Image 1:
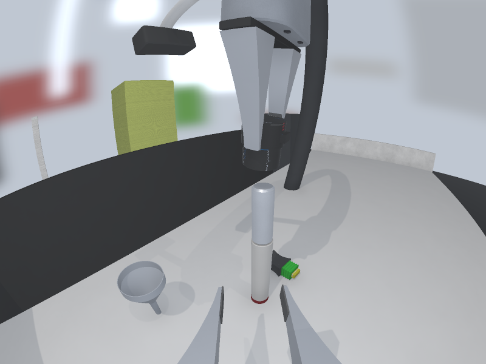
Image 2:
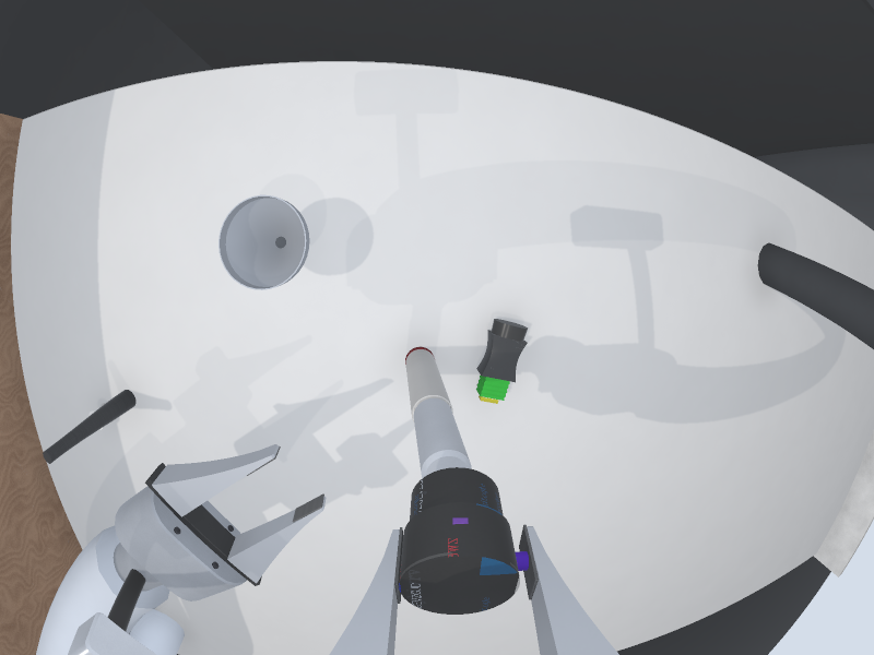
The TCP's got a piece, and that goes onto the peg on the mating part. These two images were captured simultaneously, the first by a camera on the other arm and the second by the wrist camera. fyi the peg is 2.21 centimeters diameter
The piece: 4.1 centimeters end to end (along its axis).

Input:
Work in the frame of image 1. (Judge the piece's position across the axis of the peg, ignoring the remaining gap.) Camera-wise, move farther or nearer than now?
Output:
Nearer
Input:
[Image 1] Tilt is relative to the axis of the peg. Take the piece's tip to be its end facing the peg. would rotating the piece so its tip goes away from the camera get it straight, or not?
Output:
no
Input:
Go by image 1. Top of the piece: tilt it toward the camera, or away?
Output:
Away
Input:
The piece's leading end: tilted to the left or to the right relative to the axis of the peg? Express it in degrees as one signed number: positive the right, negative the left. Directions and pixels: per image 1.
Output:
-4.8
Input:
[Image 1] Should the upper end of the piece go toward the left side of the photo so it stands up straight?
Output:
Yes
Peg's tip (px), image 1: [263, 185]
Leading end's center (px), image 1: [260, 162]
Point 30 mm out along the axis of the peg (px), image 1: [263, 154]
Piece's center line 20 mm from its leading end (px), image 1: [262, 141]
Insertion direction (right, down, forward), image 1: [0.04, 0.93, 0.36]
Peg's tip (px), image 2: [447, 473]
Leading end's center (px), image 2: [455, 499]
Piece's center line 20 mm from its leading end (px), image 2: [457, 539]
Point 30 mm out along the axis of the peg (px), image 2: [458, 517]
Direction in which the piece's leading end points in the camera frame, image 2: [0.00, -0.35, 0.94]
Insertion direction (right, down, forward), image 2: [-0.11, -0.21, 0.97]
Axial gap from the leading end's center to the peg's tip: 21.7 mm
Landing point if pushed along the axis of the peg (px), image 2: [447, 469]
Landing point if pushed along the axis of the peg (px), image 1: [260, 185]
